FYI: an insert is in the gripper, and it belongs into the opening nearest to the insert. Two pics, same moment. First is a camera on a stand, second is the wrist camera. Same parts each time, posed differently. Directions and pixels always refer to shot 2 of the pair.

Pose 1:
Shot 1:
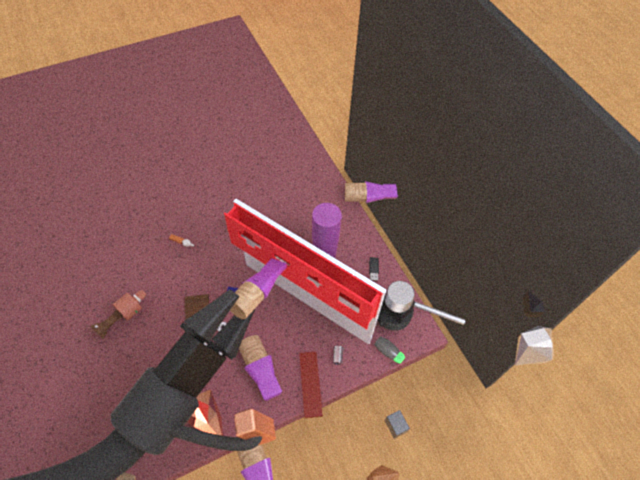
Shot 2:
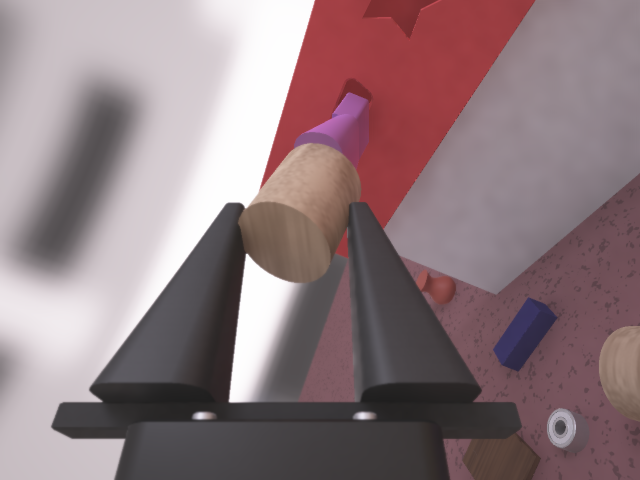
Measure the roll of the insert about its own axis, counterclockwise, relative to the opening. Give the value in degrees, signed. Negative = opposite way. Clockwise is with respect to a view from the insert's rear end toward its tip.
24
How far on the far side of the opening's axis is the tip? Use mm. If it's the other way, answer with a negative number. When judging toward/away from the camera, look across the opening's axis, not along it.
0.8
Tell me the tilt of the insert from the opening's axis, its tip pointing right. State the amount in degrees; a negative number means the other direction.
7
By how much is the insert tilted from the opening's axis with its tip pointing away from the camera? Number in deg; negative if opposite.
1
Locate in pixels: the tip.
(359, 120)

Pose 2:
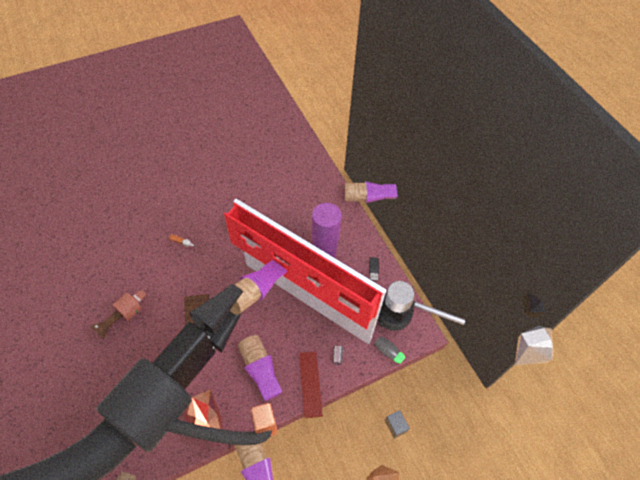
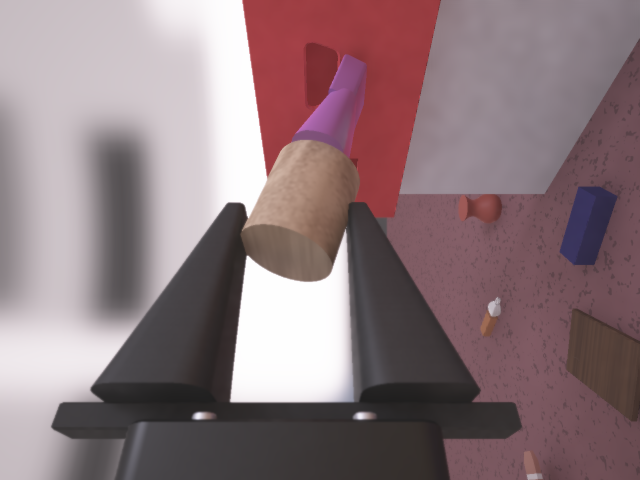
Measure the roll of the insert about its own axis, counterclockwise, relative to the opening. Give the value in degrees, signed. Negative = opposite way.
0
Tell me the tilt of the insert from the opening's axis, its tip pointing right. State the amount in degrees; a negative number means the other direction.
17
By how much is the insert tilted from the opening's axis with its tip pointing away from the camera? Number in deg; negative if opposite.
-4
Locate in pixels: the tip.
(354, 83)

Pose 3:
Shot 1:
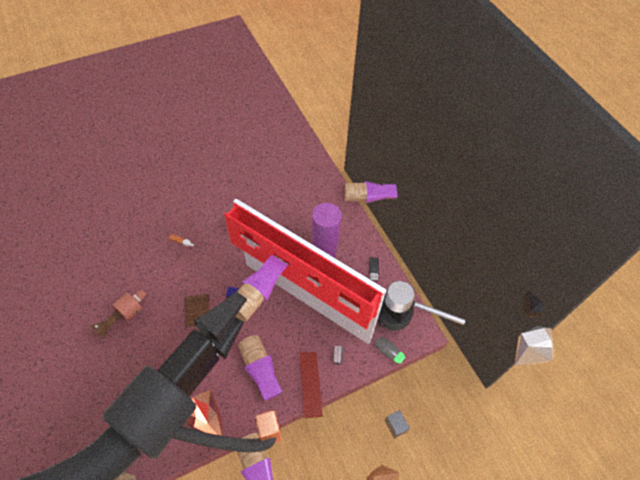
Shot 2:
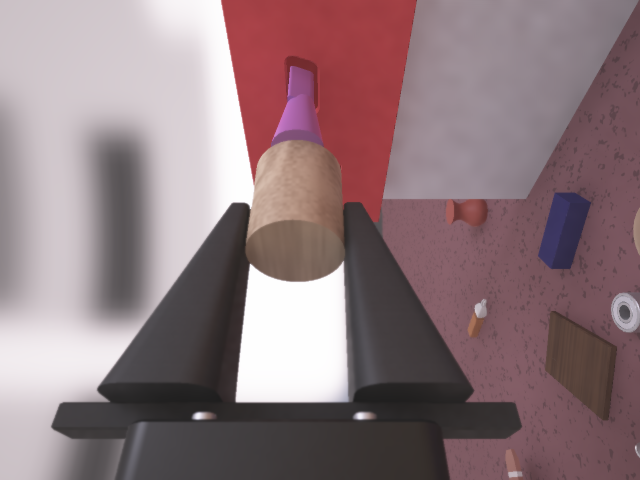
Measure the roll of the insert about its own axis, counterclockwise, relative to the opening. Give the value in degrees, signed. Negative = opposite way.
0
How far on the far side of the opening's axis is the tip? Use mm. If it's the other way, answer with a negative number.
0.0
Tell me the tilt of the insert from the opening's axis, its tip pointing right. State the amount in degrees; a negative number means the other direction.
0
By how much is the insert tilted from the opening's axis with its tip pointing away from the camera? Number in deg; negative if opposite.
0
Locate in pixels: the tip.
(302, 92)
